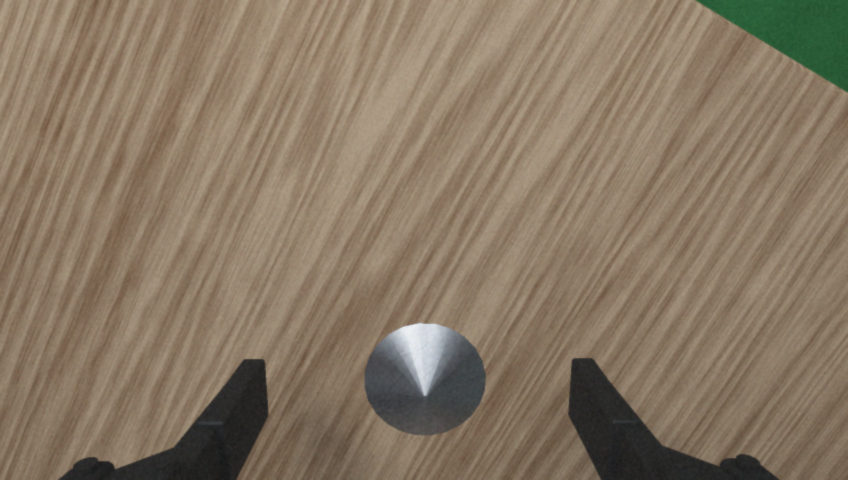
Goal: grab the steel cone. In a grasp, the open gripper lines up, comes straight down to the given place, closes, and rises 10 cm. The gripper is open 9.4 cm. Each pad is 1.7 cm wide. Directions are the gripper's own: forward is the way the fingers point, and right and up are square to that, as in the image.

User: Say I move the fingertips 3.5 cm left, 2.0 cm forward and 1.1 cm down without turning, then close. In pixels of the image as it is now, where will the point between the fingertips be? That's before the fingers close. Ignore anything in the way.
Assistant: [318, 389]

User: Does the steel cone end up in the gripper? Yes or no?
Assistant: No
